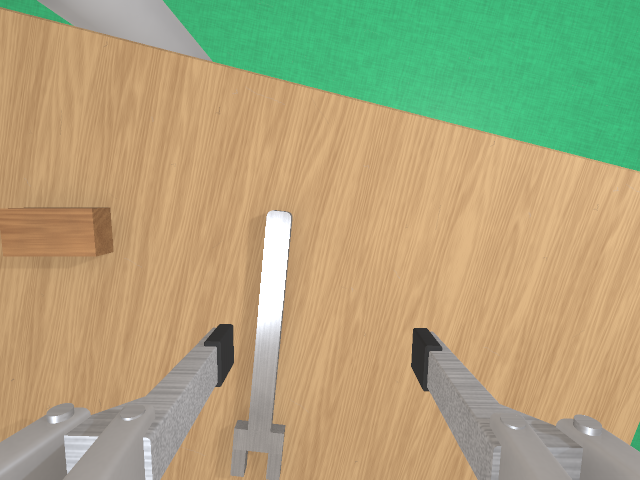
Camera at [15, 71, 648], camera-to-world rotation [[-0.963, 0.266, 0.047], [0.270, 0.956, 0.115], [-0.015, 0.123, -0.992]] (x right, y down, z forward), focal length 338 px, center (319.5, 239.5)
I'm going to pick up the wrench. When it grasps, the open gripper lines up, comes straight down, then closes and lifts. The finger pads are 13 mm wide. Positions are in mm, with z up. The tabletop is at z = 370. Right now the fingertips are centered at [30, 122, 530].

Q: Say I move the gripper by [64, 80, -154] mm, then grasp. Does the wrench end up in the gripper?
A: Yes
